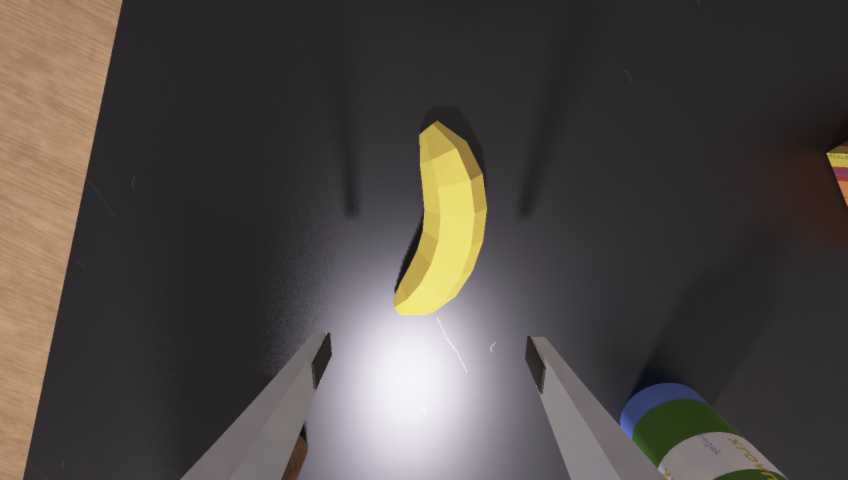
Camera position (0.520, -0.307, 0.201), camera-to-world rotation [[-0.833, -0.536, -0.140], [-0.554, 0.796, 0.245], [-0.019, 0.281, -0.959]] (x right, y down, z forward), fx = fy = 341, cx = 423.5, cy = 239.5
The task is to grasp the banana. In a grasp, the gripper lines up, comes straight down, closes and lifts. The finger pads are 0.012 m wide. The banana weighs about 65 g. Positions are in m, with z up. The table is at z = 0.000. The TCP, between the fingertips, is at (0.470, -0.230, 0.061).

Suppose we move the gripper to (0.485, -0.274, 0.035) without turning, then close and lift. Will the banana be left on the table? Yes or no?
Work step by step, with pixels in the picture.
Open fingertips: (362, 237) and (543, 239)
Their height above the table: 0.035 m
Way in: clear.
Between the pads: nothing. They close 0.005 m short of it.
Answer: Yes
